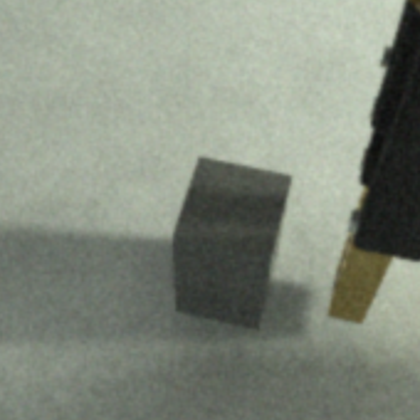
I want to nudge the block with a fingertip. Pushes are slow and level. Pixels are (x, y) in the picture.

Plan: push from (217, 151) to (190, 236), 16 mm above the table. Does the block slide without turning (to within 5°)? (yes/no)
no
